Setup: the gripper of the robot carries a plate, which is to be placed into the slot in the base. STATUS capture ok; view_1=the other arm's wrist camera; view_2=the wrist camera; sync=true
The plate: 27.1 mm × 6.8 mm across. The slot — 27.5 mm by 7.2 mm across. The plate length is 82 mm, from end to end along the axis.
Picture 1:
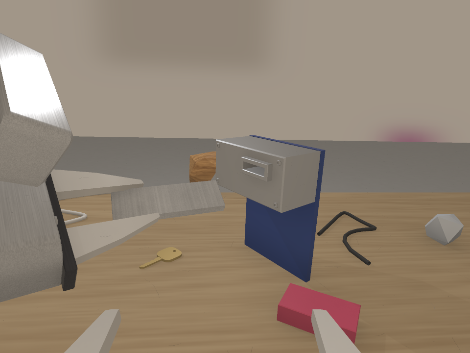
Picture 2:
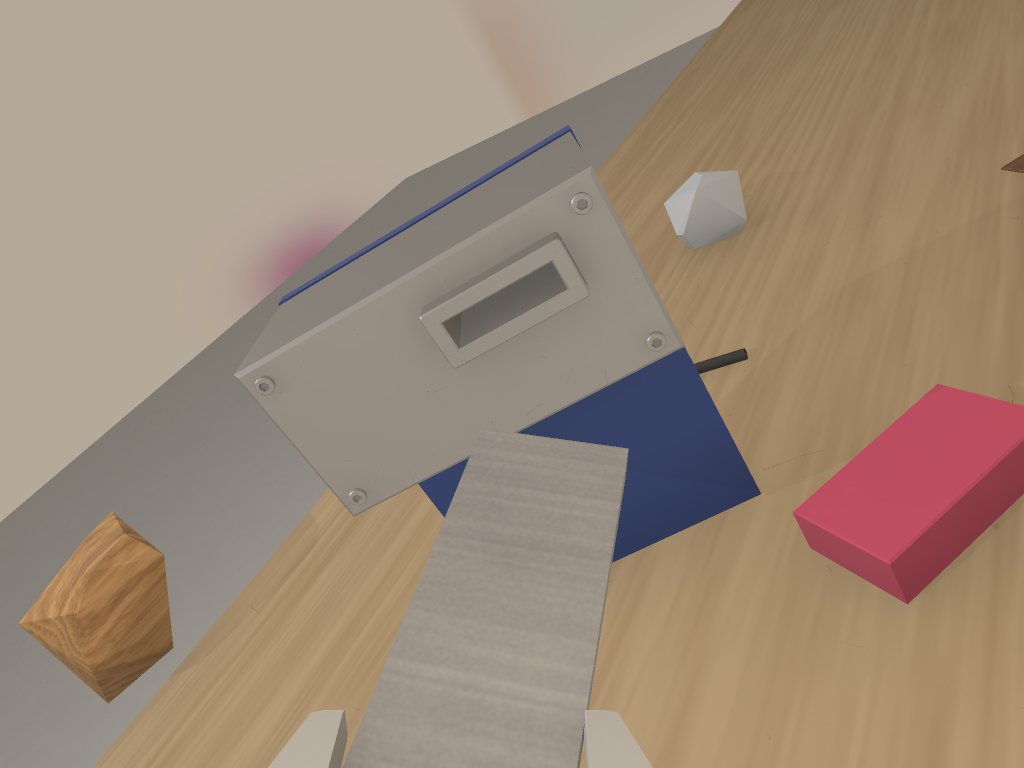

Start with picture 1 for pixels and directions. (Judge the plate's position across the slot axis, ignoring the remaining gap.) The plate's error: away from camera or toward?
Away from the camera.

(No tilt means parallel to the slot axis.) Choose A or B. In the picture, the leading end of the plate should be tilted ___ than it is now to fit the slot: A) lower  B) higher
B

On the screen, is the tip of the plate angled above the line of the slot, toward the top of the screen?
No

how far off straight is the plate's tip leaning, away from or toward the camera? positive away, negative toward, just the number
-16.7°

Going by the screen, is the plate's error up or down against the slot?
The error is down on the screen.

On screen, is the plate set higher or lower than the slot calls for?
lower
